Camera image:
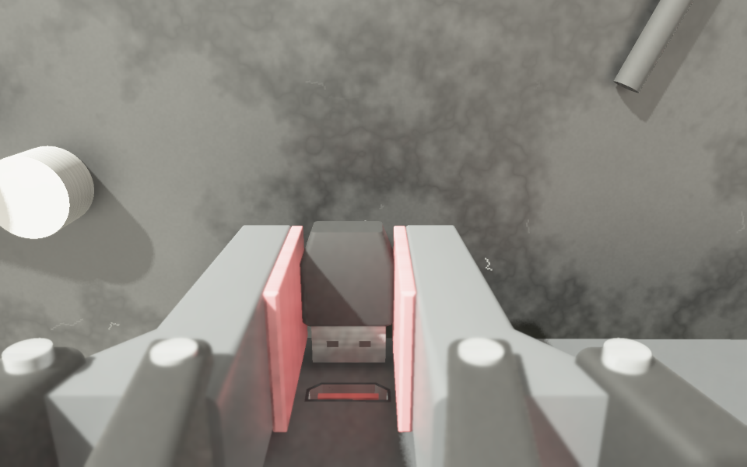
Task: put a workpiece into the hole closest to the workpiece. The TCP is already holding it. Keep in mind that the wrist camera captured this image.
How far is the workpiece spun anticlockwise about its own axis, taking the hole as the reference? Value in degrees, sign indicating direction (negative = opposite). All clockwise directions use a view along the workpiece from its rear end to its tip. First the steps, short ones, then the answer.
Across its tip, its midline runs from (313, 357) to (385, 357)
Matched to the hole, that would run from (313, 357) to (385, 356)
So it's rolled about 1° clockwise
=> -1
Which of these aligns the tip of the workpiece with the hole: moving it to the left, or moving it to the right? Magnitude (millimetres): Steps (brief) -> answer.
Tip at (349, 357), hole at (348, 391)
Gap along the axis ≈ 2.4 mm
Pushed straight in, it lands at (349, 367)
Its miss has a component of 1.2 px to the right
Scale that way ≈ 5.24 px/mm
Offset = 1.2 / 5.24 = 0.2 mm
=> 0.2 mm left
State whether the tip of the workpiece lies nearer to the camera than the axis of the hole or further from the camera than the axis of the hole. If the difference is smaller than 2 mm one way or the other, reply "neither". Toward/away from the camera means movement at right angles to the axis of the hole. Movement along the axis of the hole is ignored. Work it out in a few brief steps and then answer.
Tip at (349, 357), hole at (348, 391)
Gap along the axis ≈ 2.4 mm
Pushed straight in, it lands at (349, 367)
Its miss has a component of 24.0 px further from the camera
Scale that way ≈ 2.94 px/mm
Offset = 24.0 / 2.94 = 8.2 mm
=> further
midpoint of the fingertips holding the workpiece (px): (349, 282)
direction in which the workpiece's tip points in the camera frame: [0.00, 0.95, 0.33]
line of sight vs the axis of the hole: 56°
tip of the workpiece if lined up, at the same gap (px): (348, 380)
